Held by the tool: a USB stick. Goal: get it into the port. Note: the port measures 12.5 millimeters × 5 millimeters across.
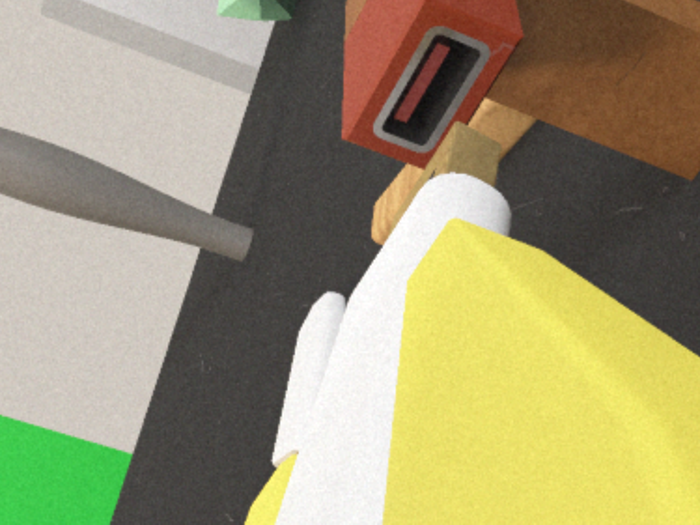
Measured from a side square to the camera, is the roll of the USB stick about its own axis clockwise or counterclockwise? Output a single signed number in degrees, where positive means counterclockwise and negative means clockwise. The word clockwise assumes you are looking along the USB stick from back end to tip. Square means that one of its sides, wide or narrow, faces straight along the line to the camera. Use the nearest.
-17

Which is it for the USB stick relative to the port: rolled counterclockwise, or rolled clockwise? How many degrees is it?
1° clockwise

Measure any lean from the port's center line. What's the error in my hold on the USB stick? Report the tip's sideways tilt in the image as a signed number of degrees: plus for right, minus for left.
10°

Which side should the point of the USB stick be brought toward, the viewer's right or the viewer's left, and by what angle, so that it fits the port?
The viewer's left, 10°

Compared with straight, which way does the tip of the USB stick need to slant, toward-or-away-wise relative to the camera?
Toward the camera

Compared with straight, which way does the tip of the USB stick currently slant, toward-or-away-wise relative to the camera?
Away from the camera

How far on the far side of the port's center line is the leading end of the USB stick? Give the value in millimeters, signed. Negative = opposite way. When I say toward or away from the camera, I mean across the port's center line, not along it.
0.4

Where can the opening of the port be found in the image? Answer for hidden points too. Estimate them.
x=430, y=91

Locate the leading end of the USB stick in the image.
x=446, y=181

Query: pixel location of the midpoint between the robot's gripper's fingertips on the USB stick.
x=384, y=384

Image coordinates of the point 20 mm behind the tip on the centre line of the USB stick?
x=411, y=327

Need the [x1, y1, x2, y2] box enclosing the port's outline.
[379, 32, 483, 147]

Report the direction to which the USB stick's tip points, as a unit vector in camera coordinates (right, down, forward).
[0.20, -0.45, 0.87]

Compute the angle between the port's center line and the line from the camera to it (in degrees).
34

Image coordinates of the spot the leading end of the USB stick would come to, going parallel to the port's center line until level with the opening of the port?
x=438, y=94
